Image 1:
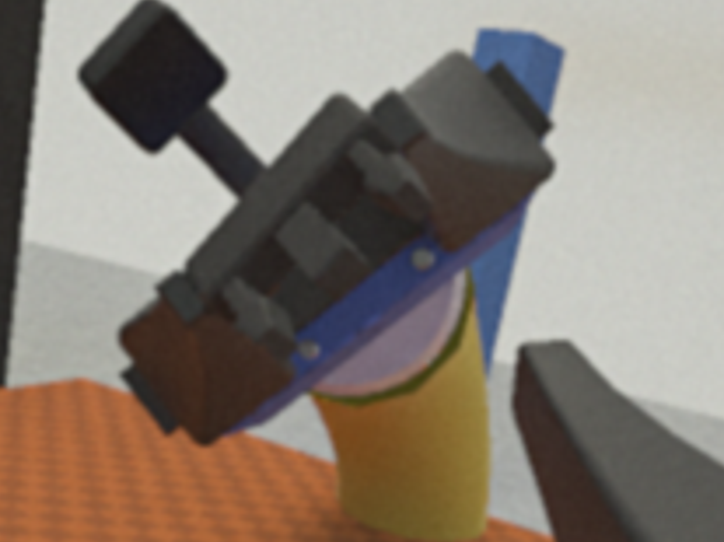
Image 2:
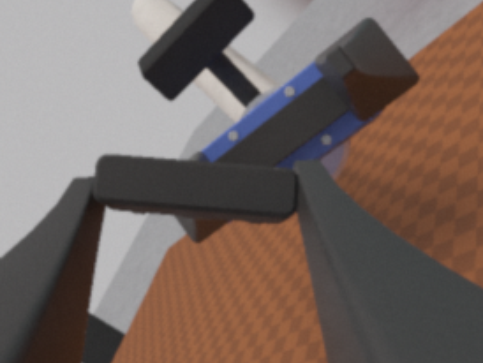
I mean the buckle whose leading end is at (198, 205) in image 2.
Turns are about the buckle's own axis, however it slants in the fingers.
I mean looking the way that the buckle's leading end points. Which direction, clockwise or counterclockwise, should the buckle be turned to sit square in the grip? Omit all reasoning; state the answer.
counterclockwise

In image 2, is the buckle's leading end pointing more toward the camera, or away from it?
away

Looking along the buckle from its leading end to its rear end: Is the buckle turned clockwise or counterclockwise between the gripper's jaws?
counterclockwise

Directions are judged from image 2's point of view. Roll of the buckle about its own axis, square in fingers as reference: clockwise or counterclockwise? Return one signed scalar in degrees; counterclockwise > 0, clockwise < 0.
-9

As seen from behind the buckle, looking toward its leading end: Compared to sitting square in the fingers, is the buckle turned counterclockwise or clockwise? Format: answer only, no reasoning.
clockwise
